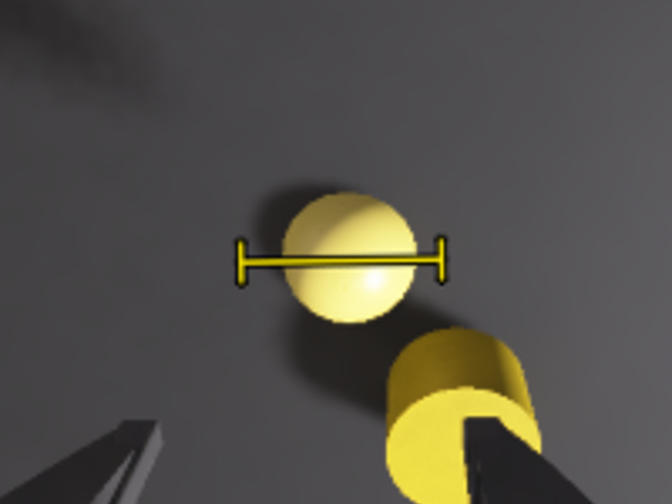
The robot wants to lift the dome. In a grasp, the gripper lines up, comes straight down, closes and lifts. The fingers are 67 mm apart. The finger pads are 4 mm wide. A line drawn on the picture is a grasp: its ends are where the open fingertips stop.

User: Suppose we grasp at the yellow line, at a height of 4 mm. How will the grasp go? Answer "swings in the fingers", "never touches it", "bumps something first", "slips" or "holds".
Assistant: holds
